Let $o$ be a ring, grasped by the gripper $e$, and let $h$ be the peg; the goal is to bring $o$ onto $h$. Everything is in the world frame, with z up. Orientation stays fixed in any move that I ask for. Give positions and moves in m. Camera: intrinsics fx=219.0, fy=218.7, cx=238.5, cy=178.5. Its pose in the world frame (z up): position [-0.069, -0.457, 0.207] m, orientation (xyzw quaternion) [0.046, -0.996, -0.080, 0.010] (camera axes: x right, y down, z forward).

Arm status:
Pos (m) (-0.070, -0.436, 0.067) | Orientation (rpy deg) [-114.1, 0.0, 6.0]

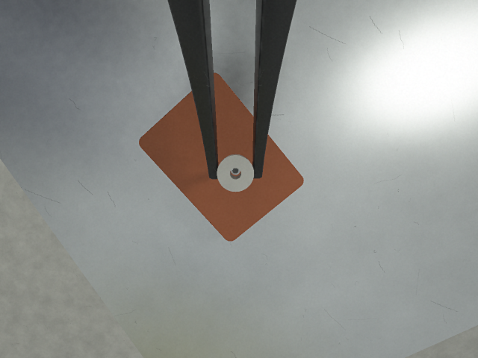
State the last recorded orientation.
[-114.1, 0.0, 6.0]

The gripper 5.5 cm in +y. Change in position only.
(0.000, 0.055, 0.000)
